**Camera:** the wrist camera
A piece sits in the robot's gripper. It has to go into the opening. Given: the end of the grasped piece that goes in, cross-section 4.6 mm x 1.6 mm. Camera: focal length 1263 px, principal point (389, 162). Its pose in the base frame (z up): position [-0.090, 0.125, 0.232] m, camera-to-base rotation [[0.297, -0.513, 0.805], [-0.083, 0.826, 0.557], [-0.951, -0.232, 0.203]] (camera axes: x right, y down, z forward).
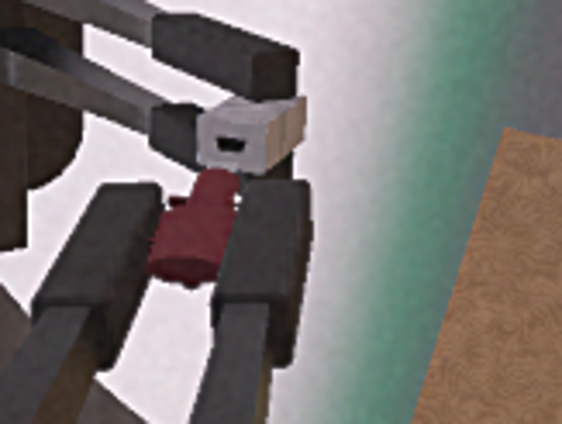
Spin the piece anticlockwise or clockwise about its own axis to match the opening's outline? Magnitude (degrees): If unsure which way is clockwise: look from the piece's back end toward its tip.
Can't tell exactly from this view: probably between 6° clockwise and 26° anticlockwise. I'd look again from closer, or from another side.
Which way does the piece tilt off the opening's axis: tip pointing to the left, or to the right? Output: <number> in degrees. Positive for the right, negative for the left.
-14
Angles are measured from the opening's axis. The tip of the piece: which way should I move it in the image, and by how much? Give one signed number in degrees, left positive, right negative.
-14°
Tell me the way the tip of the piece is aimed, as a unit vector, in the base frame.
[0.94, 0.22, 0.26]
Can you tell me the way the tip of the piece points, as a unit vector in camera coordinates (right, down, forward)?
[0.01, -0.36, 0.93]
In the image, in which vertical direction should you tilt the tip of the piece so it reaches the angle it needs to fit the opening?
Down
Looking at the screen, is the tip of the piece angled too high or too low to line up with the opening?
Too high
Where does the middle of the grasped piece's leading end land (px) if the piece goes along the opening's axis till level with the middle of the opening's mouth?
(256, 143)
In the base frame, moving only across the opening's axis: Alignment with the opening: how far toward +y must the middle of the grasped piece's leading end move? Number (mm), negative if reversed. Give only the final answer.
1.3
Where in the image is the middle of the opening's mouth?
(230, 144)
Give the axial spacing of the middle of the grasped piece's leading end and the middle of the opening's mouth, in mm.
14.4 mm
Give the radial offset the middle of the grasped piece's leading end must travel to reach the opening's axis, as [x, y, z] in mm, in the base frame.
[-0.4, 1.3, 4.4]
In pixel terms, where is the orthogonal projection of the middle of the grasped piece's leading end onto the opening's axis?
(196, 167)
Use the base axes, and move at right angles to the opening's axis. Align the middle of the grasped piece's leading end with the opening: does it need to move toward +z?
Yes
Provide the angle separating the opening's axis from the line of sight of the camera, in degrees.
26°
